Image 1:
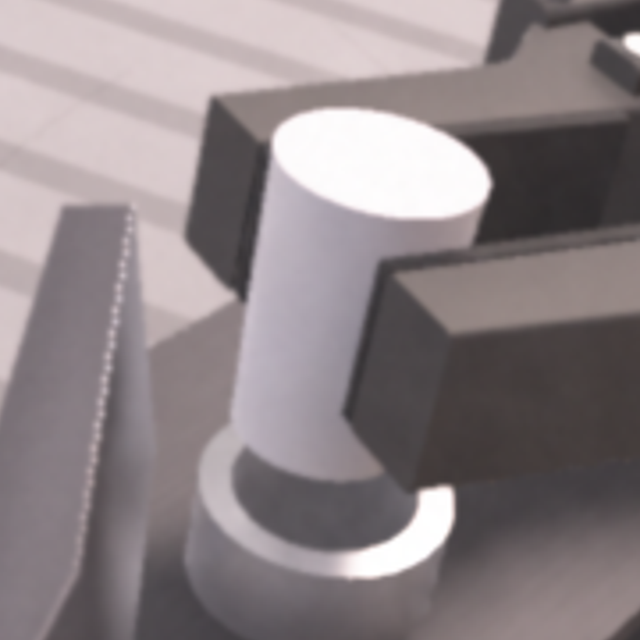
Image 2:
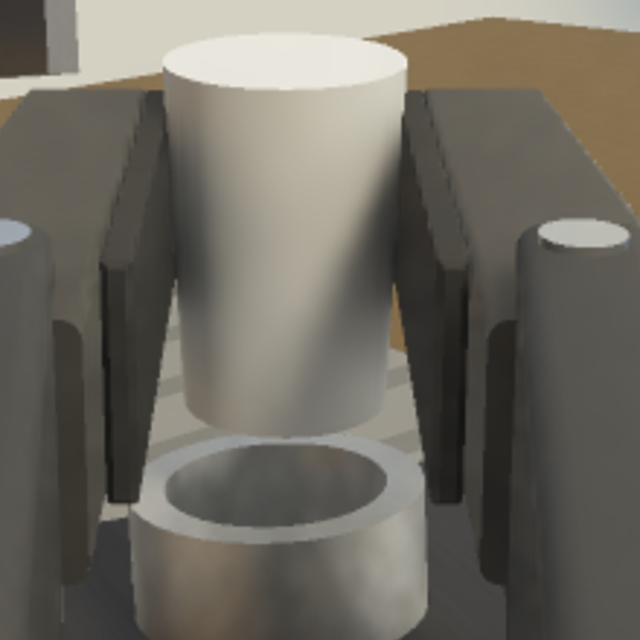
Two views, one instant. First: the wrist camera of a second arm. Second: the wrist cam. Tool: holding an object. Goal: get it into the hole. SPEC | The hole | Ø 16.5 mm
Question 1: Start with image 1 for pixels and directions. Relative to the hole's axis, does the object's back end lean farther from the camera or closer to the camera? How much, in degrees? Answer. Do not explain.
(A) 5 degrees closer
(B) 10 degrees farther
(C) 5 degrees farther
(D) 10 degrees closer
C

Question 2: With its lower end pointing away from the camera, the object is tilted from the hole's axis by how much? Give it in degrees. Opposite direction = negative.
-5

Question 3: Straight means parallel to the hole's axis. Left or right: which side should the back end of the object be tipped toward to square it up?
Left

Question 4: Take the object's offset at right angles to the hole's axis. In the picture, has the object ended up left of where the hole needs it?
Yes
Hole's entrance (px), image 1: (326, 486)
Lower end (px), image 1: (319, 426)
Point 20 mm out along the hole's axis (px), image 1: (364, 298)
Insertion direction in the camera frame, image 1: [-0.16, 0.82, 0.55]
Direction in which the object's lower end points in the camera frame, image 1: [-0.20, 0.85, 0.48]
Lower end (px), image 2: (284, 396)
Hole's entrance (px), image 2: (275, 482)
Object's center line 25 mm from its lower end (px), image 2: (284, 65)
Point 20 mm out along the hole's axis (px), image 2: (262, 220)
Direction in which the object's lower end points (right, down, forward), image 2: [0.00, 0.96, 0.29]
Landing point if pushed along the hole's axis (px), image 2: (288, 475)
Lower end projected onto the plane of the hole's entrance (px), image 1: (308, 482)

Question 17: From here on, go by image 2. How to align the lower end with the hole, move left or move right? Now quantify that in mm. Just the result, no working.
Left, 1.0 mm

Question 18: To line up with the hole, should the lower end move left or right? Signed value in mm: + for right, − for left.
-1.0

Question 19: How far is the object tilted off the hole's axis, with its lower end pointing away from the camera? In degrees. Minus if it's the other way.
4

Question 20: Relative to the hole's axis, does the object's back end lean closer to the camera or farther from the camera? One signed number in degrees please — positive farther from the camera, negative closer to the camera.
-4

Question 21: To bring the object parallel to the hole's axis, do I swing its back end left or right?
Left

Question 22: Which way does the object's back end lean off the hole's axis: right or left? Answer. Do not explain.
Right
